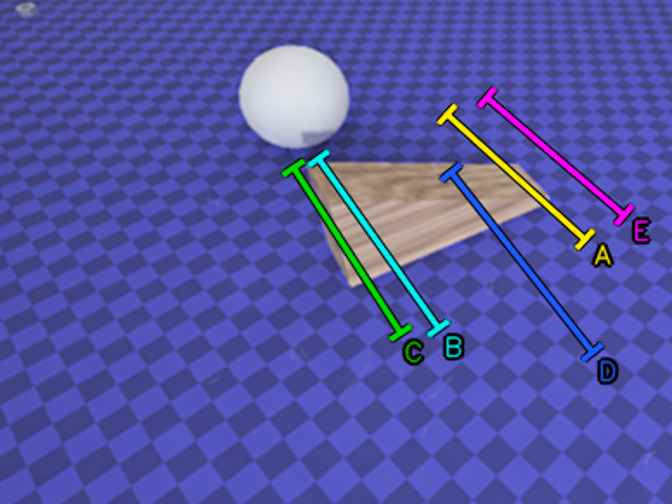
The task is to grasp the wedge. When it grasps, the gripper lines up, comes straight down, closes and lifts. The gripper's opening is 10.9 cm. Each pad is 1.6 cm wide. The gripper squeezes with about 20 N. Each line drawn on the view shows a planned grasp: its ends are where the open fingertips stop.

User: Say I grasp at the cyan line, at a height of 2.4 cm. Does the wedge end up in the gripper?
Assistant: Yes
